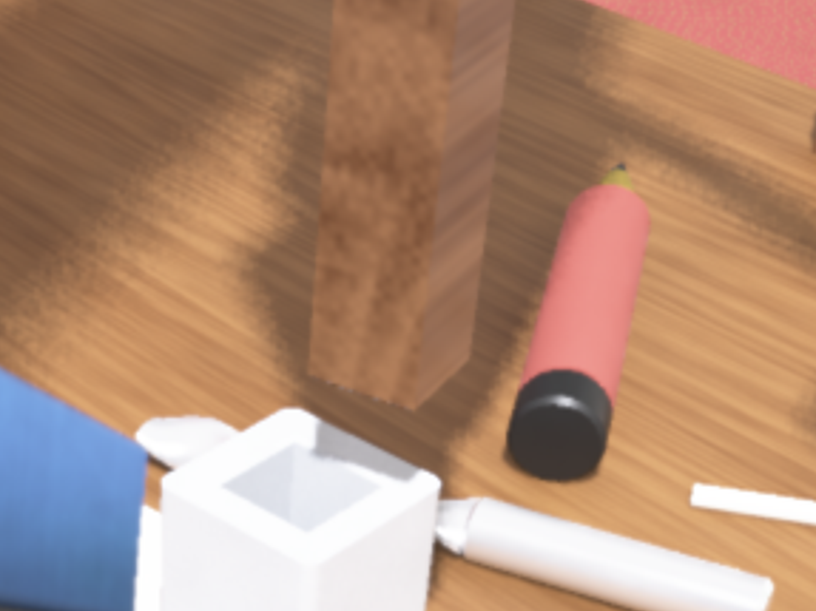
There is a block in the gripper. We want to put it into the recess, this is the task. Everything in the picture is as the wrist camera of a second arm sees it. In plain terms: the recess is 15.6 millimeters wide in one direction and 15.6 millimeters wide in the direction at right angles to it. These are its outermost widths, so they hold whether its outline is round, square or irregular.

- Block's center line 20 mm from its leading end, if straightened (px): (403, 223)
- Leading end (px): (388, 371)
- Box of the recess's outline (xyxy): [217, 437, 384, 530]
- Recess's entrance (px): (300, 482)
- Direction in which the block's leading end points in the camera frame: [-0.01, 0.77, 0.64]
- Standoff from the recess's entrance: 19.4 mm
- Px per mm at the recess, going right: 7.6
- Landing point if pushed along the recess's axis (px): (375, 501)
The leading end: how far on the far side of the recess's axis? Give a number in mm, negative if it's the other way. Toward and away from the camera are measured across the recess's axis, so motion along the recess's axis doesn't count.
-3.2
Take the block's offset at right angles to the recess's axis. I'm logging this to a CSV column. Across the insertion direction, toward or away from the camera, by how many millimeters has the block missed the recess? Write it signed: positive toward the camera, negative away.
3.2
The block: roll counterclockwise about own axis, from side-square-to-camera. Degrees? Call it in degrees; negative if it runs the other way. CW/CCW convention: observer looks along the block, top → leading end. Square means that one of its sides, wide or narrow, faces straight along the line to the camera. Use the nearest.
-25
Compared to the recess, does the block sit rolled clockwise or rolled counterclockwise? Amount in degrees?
11 degrees counterclockwise
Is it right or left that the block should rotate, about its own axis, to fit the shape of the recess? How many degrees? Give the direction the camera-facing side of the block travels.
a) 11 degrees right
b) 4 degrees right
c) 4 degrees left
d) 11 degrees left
d
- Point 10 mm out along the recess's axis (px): (305, 417)
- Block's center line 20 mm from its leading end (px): (403, 223)
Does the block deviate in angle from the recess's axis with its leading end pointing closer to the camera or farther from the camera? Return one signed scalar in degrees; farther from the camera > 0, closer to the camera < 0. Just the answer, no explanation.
0
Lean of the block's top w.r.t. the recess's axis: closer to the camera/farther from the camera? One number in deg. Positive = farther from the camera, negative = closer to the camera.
0
